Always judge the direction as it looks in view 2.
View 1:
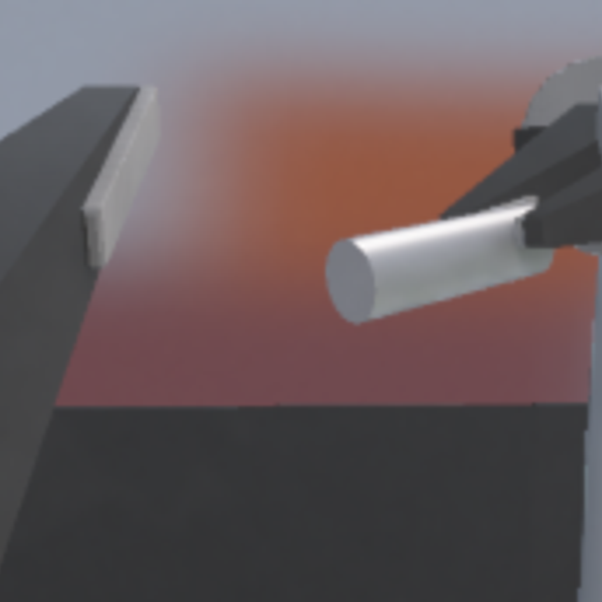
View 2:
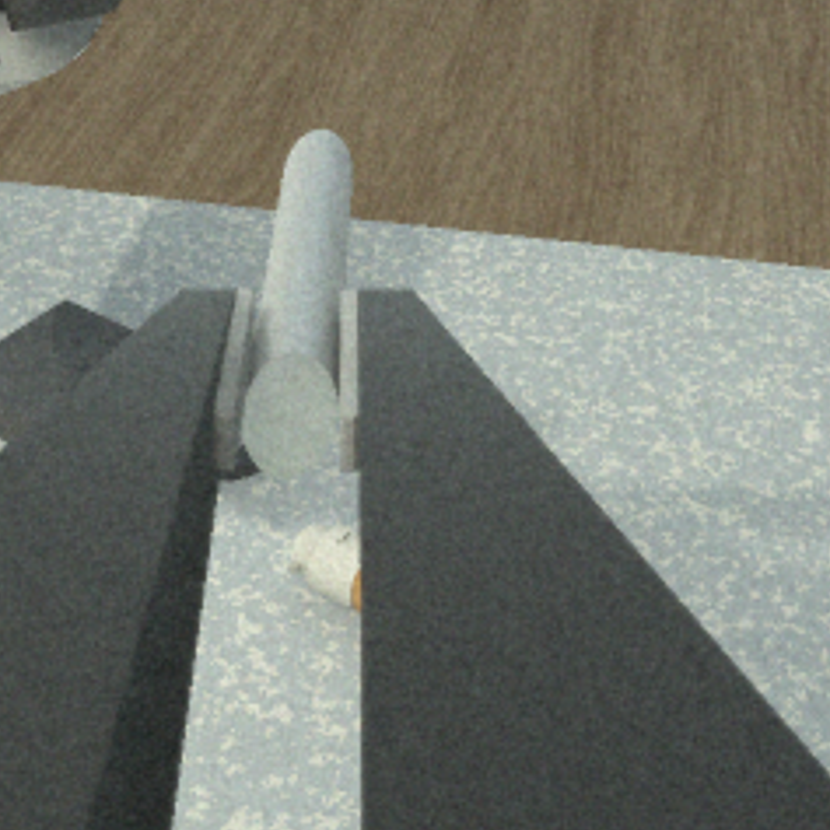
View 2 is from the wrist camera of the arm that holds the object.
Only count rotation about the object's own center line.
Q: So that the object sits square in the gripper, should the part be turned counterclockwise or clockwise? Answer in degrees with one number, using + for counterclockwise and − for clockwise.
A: 9

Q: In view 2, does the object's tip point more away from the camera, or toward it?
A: Away
